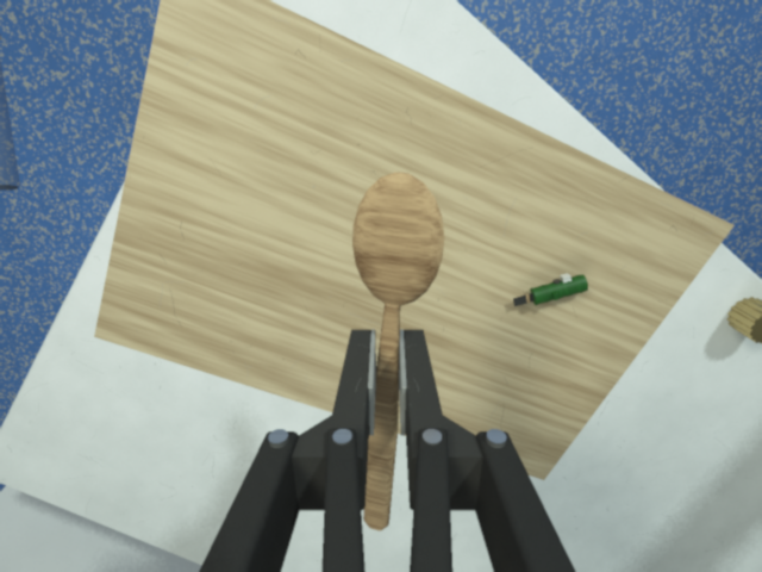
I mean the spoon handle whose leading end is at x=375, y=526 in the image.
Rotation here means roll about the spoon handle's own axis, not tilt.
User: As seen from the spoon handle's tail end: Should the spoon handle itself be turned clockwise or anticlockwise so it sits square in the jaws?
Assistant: Anticlockwise
